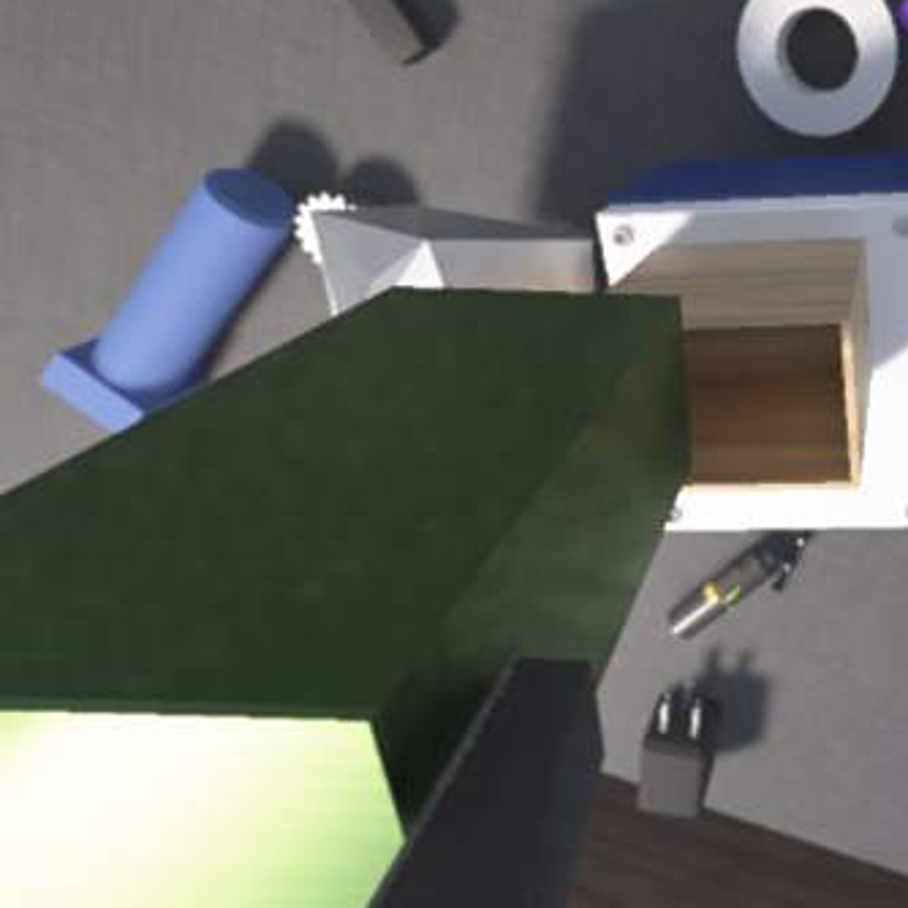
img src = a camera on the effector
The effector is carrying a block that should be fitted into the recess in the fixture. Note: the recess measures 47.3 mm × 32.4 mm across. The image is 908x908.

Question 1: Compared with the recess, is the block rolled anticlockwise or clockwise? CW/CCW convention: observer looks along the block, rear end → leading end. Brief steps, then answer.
Across its leading end, its midline runs from (418, 373) to (683, 383)
Matched to the recess, that would run from (420, 384) to (682, 372)
So it's rolled about 5° clockwise
So: Clockwise
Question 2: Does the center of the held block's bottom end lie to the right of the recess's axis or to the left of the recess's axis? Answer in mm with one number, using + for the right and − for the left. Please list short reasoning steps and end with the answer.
Leading end at (551, 378), recess at (720, 410)
Gap along the axis ≈ 10.1 mm
Pushed straight in, it lands at (573, 356)
Its miss has a component of 140.2 px to the left
Scale that way ≈ 5.37 px/mm
Offset = 140.2 / 5.37 = 26.1 mm
So: -26.1
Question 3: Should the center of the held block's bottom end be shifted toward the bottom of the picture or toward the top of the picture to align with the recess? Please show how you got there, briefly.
Leading end at (551, 378), recess at (720, 410)
Gap along the axis ≈ 10.1 mm
Pushed straight in, it lands at (573, 356)
Its miss has a component of 51.5 px toward the top of the picture
Scale that way ≈ 5.02 px/mm
Offset = 51.5 / 5.02 = 10.3 mm
So: Down
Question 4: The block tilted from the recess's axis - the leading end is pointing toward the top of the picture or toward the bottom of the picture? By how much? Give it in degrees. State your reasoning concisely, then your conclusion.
Leading end at (551, 378)
50 mm back along its center line: (392, 549)
If it were straight, that would be at (377, 551)
The difference has a component of 1.6 px toward the top of the picture
At about 7.56 px/mm, that's 1.6 / 7.56 = 0.2 mm
Its rear end leans asin(0.2 / 50) = 0° that way
So: 0°
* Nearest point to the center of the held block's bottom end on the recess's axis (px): (707, 434)
